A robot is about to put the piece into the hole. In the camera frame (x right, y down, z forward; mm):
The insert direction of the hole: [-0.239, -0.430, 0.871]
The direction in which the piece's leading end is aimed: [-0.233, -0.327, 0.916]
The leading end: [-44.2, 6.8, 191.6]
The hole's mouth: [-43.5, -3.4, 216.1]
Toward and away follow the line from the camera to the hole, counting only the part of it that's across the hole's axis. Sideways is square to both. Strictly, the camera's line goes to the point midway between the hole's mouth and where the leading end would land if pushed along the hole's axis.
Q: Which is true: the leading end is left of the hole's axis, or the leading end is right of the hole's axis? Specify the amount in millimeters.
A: left, 7.0 mm
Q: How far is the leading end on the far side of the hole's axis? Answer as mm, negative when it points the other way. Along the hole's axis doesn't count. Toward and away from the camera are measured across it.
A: -1.8
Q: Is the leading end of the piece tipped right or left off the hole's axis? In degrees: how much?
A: 0 deg
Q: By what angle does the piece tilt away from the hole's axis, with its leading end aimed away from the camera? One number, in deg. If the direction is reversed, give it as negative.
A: 6
